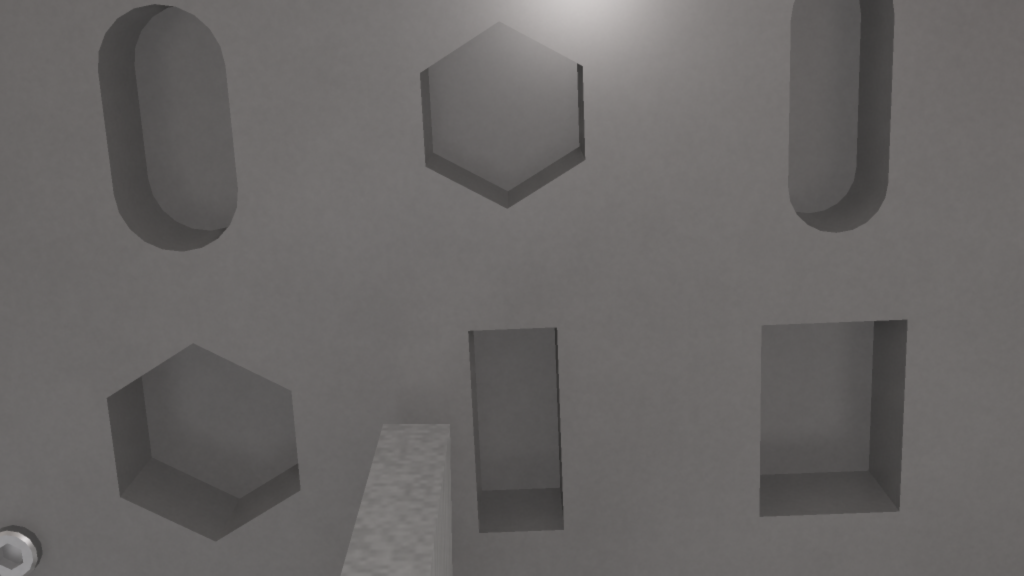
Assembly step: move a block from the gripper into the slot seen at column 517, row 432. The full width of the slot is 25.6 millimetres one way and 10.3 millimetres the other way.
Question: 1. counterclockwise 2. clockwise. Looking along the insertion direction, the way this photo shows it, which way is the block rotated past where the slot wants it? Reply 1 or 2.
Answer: 2
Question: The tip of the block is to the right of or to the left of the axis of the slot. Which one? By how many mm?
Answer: 10.5 mm left
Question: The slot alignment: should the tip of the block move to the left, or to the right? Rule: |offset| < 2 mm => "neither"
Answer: right
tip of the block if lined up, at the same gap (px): (517, 449)
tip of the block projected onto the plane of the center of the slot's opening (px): (422, 495)
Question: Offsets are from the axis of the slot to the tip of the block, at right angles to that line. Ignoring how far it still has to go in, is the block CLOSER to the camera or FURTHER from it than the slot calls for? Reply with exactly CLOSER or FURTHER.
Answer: FURTHER
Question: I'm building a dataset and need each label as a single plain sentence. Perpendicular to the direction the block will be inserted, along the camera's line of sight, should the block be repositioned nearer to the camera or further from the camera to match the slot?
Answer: It should be repositioned nearer to the camera.
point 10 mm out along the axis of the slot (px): (517, 465)
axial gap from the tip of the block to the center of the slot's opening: 5.3 mm
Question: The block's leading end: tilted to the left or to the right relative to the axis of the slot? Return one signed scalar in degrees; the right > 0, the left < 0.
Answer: 0
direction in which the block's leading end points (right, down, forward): [0.00, -0.27, 0.96]
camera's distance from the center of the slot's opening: 13.7 cm
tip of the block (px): (419, 514)
